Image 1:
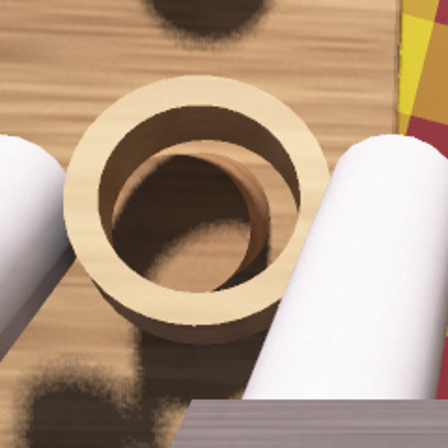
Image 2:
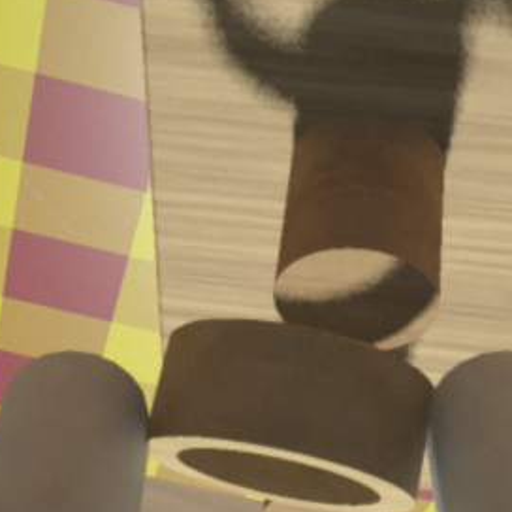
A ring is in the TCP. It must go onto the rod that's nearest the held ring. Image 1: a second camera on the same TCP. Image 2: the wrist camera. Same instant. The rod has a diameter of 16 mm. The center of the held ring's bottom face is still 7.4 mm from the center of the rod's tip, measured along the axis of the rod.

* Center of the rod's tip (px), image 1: (176, 226)
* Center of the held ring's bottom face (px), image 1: (206, 226)
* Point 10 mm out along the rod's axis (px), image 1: (157, 233)
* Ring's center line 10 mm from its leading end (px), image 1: (201, 199)
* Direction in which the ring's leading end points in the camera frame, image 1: [-0.20, 0.25, 0.95]
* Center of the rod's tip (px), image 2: (355, 302)
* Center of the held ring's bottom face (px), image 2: (301, 365)
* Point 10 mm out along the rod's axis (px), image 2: (348, 389)
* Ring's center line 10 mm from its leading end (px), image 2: (279, 470)
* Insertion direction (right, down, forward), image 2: [0.10, -0.77, 0.63]
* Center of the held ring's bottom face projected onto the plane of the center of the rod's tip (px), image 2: (309, 302)
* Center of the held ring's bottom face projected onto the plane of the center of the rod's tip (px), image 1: (218, 221)
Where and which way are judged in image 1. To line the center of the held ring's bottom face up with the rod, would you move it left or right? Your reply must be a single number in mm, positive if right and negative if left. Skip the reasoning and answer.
-4.5
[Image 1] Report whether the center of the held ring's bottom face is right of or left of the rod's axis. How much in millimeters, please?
Right, 4.5 mm
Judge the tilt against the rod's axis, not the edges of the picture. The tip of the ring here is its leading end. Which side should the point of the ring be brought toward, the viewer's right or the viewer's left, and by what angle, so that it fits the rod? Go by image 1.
The viewer's right, 6°
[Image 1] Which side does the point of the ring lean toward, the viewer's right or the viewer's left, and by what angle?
The viewer's left, 6°
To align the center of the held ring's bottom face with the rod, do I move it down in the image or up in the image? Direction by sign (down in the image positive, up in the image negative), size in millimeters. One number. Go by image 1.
0.6
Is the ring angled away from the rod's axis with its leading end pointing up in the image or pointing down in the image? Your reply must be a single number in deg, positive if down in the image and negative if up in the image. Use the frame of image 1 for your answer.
19
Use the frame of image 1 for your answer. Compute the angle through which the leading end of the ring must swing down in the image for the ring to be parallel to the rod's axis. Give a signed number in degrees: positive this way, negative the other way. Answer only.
-19
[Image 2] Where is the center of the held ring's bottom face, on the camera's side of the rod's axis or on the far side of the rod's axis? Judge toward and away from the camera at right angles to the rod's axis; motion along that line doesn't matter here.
Far side
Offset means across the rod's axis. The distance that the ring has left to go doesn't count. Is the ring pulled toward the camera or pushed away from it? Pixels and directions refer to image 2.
pushed
